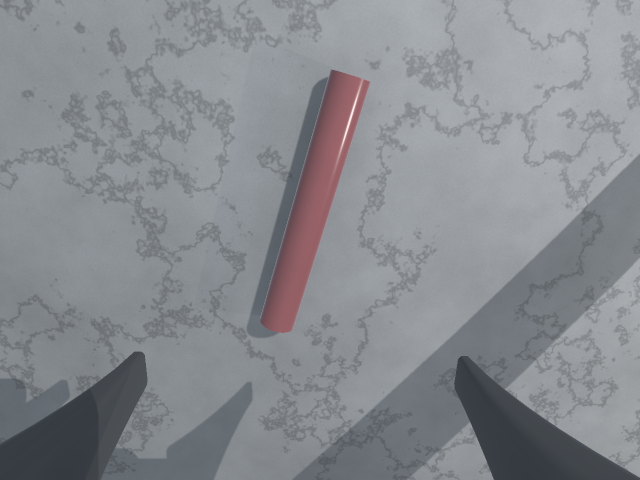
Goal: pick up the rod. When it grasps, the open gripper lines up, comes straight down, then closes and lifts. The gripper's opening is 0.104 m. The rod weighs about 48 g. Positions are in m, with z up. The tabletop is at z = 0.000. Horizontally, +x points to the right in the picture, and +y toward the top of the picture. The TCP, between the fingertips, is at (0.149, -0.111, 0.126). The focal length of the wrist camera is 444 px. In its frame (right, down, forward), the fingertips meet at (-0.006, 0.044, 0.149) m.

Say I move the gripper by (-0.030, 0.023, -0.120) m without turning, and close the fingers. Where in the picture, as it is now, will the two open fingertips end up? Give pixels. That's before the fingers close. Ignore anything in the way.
(161, 207) and (343, 211)

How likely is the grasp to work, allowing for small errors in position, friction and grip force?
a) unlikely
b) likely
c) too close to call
b
